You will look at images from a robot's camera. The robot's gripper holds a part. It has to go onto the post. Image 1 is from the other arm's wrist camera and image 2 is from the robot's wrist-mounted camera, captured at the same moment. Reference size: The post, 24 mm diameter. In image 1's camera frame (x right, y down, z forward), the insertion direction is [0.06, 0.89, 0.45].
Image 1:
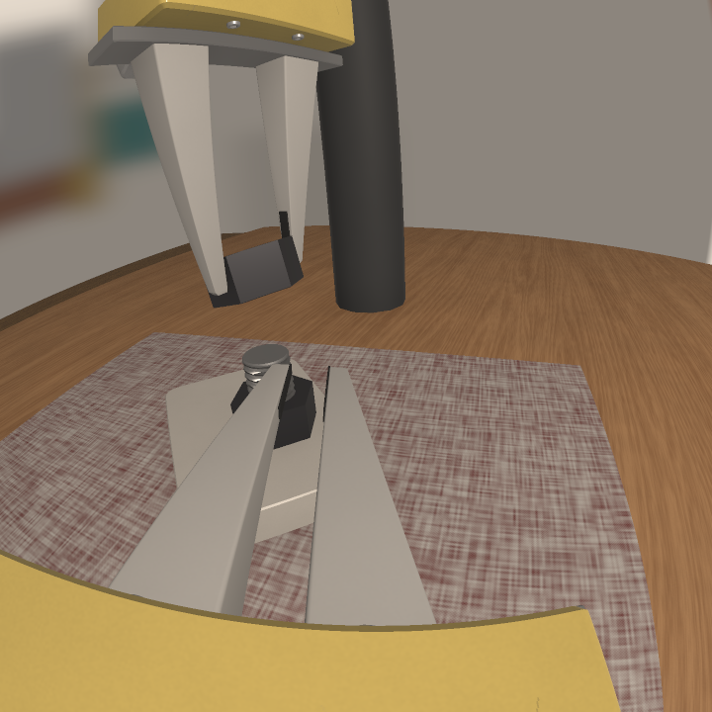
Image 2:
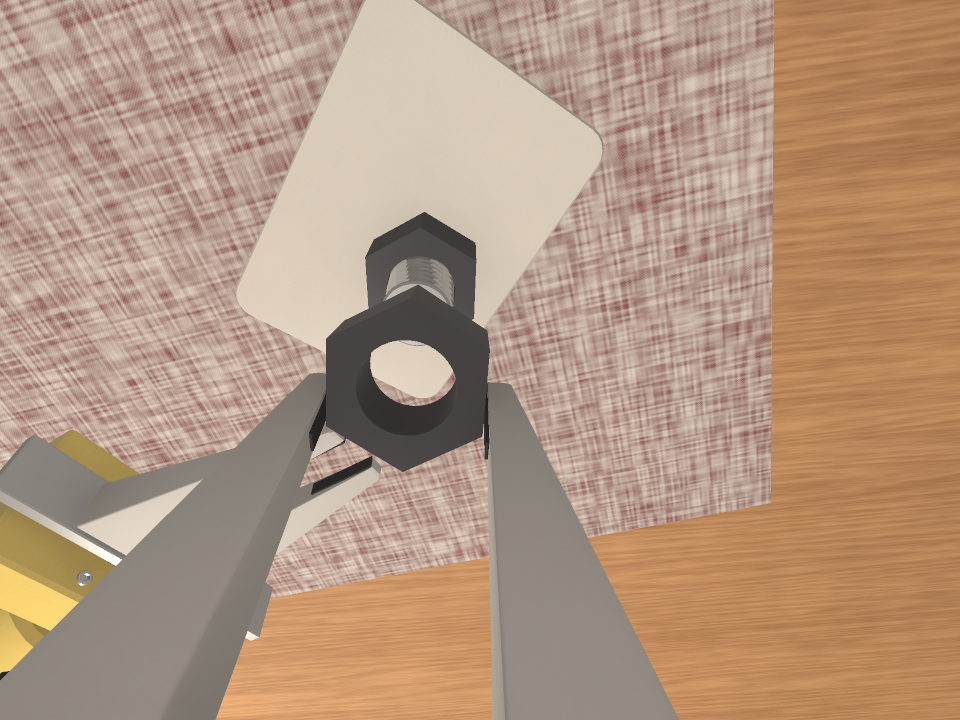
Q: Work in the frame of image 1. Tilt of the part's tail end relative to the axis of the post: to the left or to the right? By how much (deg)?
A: Left, 9 degrees
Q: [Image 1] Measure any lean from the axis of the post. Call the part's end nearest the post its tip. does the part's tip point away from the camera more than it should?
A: no
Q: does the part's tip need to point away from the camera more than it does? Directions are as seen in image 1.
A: yes
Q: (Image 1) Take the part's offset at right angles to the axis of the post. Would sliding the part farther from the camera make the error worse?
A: Yes
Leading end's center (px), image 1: (259, 292)
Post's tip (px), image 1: (265, 353)
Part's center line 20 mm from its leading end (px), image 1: (246, 250)
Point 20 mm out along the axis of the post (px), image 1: (258, 314)
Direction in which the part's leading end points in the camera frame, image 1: [0.25, 0.91, 0.33]
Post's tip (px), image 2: (416, 315)
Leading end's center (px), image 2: (414, 364)
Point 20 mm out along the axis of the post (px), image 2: (410, 344)
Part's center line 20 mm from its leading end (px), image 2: (406, 388)
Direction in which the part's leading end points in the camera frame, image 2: [-0.01, -0.29, 0.96]
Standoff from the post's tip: 30.5 mm
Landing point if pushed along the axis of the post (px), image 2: (422, 317)
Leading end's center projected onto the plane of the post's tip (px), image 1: (268, 352)
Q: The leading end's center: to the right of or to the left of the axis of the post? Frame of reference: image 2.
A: Right
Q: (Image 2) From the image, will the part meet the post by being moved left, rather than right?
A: Yes
